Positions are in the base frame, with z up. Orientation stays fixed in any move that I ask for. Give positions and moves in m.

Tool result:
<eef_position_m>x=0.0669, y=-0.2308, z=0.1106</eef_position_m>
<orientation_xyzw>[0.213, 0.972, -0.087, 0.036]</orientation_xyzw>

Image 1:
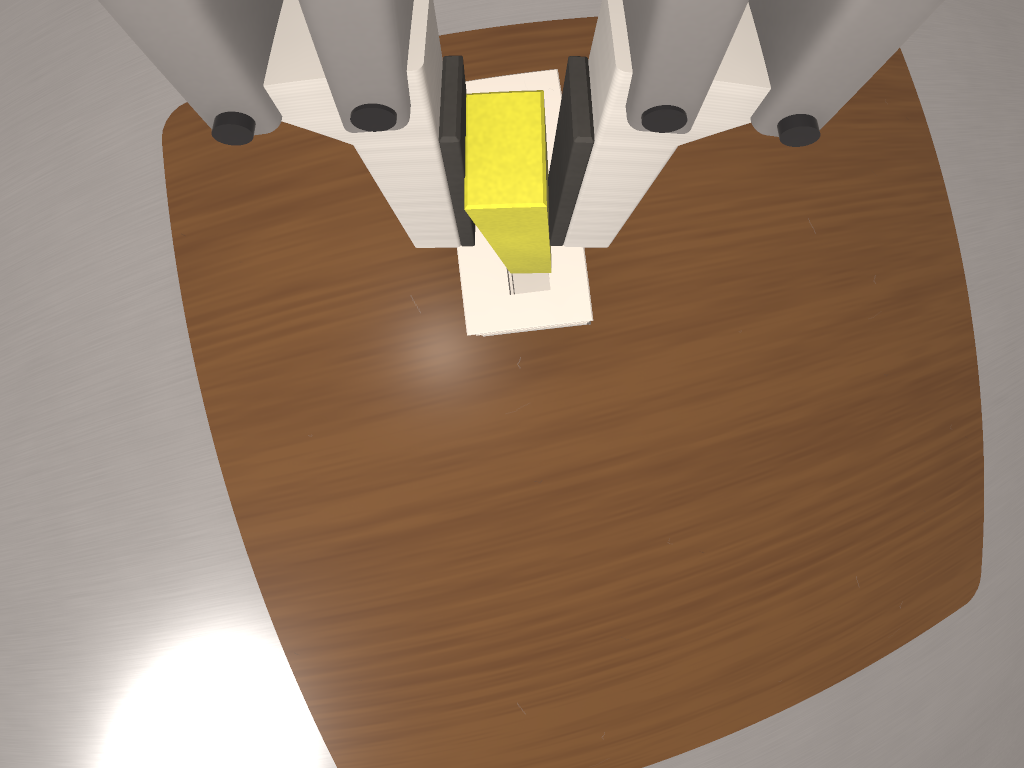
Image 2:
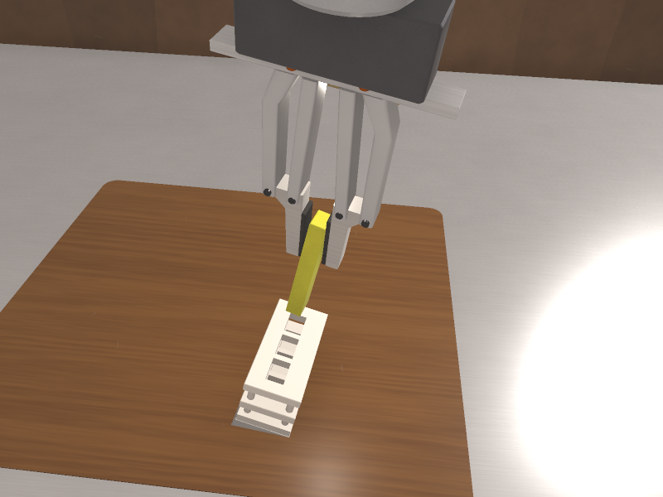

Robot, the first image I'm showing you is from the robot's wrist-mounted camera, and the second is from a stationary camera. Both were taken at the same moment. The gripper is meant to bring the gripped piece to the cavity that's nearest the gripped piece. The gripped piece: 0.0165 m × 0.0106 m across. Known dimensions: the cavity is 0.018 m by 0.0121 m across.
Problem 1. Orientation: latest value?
[0.213, 0.972, -0.087, 0.036]
